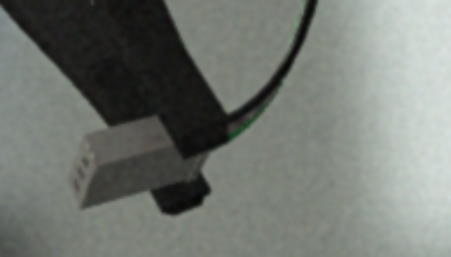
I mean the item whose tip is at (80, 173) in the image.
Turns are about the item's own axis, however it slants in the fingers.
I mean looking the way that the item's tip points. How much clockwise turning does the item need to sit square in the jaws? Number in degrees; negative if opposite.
1
